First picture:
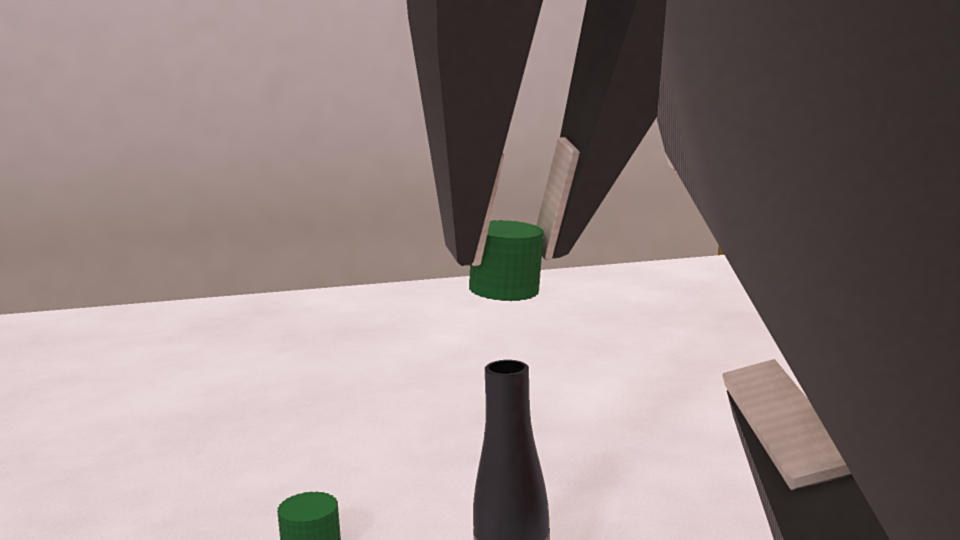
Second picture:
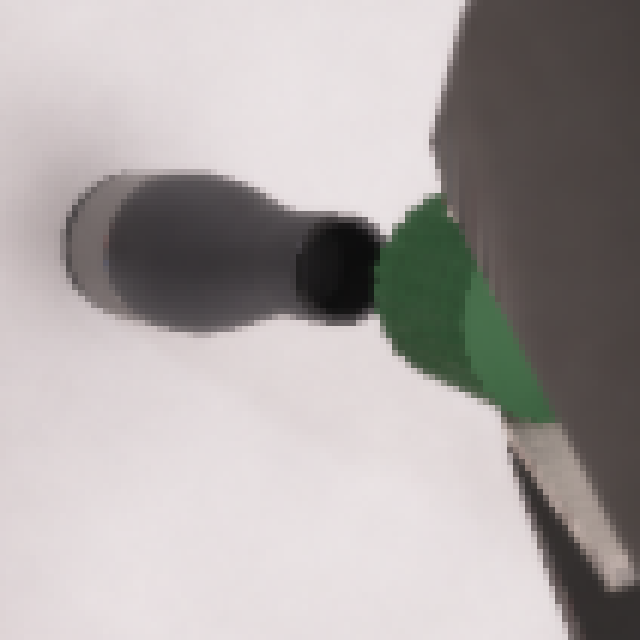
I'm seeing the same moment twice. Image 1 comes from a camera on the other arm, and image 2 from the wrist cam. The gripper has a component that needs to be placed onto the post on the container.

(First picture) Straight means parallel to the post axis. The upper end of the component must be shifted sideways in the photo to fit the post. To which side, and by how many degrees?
Left, 5°
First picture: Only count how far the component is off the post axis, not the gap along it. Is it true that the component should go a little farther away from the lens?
No
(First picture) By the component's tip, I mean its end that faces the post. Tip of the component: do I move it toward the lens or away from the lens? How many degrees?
Toward the lens, 2°
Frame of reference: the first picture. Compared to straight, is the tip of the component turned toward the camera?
No
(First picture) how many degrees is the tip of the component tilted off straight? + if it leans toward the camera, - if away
-2°
